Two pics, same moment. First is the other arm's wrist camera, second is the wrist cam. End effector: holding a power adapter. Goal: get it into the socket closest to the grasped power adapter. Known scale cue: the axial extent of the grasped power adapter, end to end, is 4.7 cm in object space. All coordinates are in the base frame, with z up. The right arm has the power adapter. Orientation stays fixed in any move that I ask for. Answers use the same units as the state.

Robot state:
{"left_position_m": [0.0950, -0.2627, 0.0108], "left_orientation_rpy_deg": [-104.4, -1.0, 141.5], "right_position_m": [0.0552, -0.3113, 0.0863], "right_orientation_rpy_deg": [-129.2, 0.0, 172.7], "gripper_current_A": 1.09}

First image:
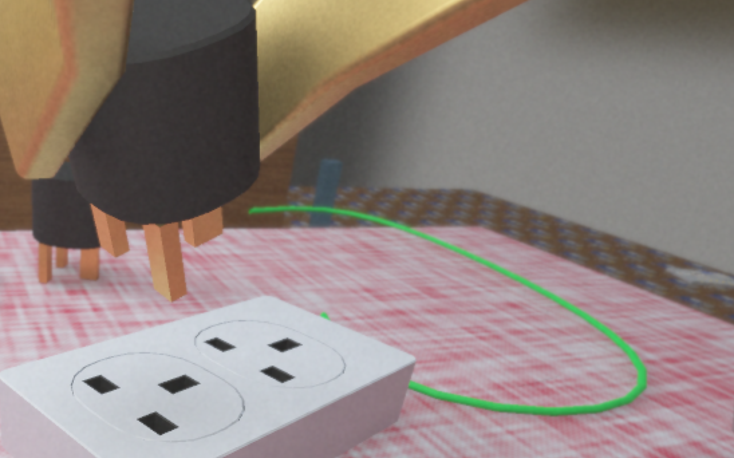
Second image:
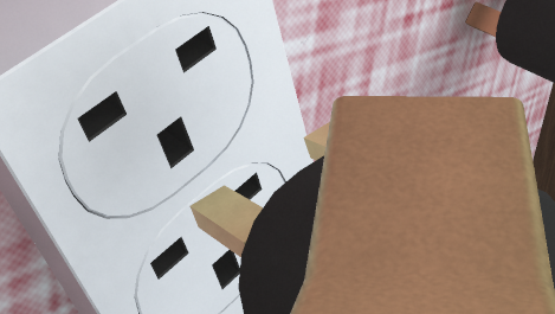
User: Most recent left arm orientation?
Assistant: [-104.4, -1.0, 141.5]
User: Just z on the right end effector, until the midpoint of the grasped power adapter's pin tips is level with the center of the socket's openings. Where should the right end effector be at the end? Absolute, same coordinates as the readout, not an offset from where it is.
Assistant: [0.0552, -0.3113, 0.0493]
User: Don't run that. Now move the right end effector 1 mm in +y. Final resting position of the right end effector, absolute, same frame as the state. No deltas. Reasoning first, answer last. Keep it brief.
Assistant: Now at [0.0552, -0.3113, 0.0863]
Move by [0.0000, 0.0010, 0.0000]
x: 0.0552 + 0.0000 = 0.0552
y: -0.3113 + 0.0010 = -0.3103
z: 0.0863 + 0.0000 = 0.0863
So: [0.0552, -0.3103, 0.0863]
